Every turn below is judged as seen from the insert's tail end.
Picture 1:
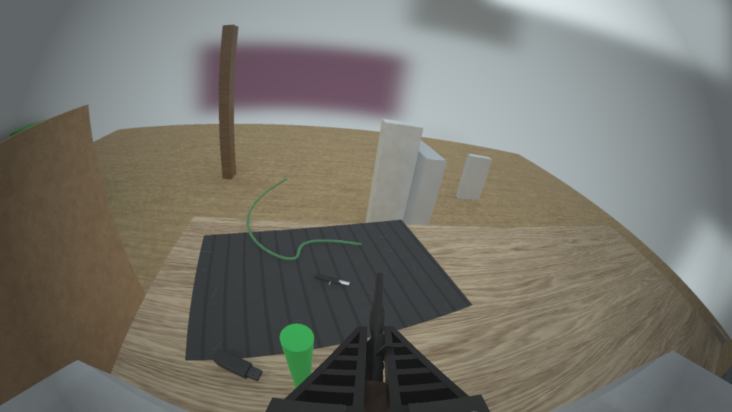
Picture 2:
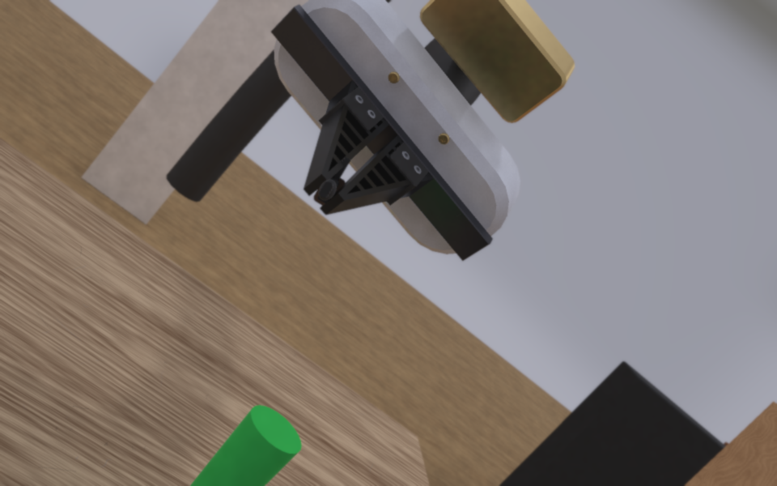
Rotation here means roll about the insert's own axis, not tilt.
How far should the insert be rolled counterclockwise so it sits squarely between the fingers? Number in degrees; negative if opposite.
+18

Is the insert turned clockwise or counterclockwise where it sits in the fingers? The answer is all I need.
Clockwise
